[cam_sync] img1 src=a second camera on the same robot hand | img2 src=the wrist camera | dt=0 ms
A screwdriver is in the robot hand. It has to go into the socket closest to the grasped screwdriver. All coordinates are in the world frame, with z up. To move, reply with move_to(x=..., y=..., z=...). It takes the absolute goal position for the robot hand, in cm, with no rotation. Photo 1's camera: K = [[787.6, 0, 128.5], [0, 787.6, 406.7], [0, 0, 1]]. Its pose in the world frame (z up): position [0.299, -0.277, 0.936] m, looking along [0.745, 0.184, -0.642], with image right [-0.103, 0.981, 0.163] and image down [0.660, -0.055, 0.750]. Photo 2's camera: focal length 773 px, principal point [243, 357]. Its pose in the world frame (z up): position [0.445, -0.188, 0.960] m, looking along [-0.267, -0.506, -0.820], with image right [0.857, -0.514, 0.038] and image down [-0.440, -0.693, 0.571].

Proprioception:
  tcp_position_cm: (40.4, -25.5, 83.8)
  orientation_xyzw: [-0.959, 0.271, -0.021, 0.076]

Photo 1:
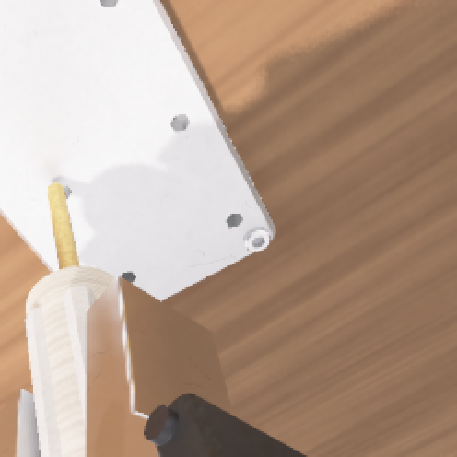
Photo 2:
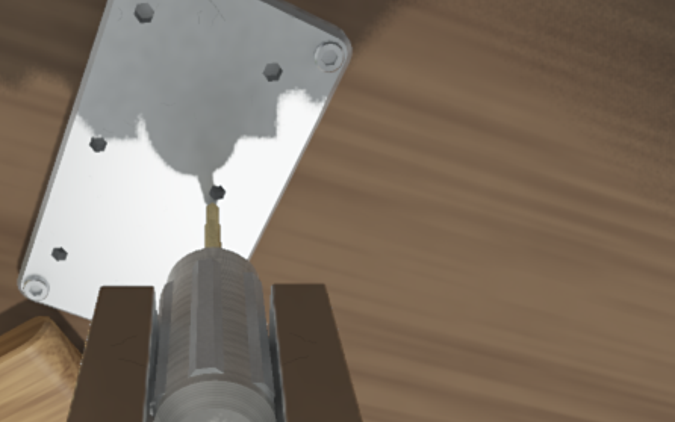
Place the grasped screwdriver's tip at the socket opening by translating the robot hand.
move_to(x=40.7, y=-25.3, z=83.5)

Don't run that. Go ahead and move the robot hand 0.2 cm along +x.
move_to(x=40.6, y=-25.5, z=83.8)

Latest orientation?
[-0.959, 0.271, -0.021, 0.076]
